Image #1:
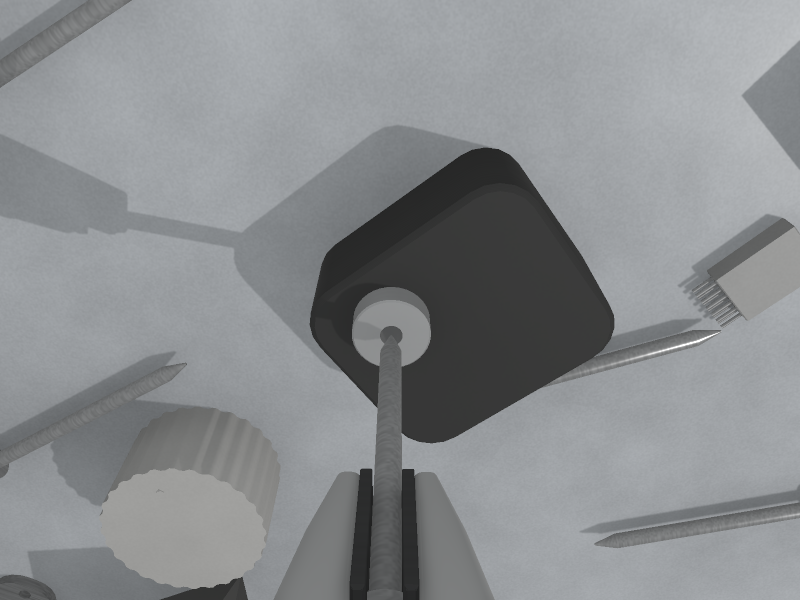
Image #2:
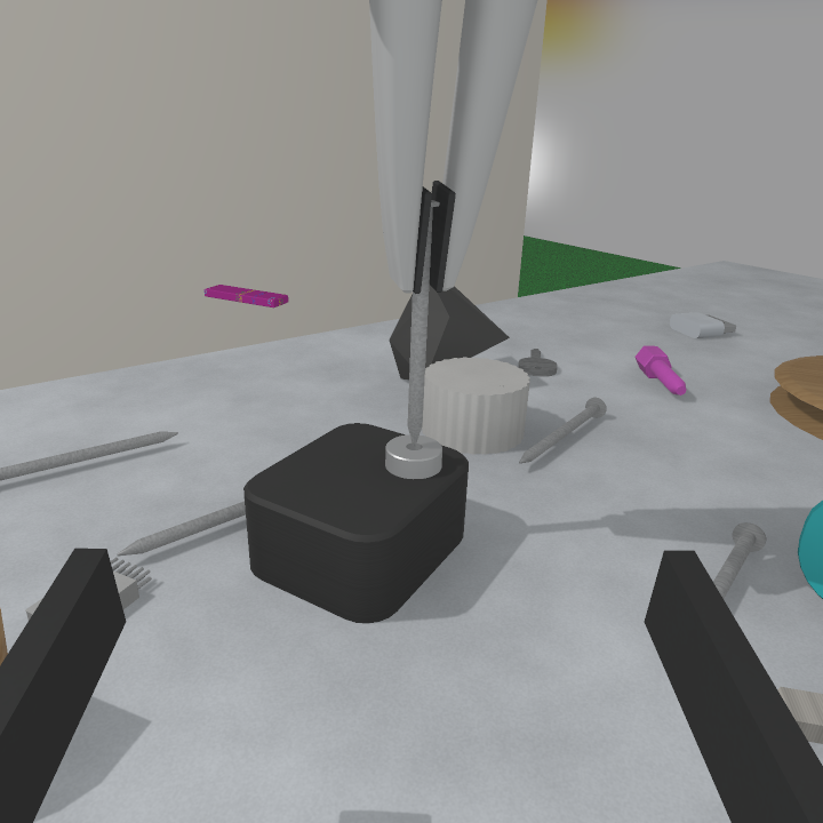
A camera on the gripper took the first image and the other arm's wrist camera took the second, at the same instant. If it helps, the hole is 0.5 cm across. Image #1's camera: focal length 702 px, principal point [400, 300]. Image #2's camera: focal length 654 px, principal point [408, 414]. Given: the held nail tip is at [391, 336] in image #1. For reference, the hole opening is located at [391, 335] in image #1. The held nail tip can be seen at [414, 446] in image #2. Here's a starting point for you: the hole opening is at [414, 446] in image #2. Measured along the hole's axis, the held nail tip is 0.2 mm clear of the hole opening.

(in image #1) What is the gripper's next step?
It's lined up and straight, so slide it straight in.

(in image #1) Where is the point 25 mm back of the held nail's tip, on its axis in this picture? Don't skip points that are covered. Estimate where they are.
[389, 404]

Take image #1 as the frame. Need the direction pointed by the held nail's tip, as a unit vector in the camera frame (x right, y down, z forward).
[0.00, -0.46, 0.89]

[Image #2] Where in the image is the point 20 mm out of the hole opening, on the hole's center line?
[416, 386]

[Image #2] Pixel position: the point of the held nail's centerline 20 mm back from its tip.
[416, 385]

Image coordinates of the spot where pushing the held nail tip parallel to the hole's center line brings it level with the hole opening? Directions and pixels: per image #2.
[414, 446]

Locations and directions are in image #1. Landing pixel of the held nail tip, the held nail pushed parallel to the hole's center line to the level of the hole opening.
[391, 336]

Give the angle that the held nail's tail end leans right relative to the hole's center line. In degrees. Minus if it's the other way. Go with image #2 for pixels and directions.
0

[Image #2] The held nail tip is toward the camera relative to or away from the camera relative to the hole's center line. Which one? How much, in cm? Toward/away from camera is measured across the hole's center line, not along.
0.01 cm away
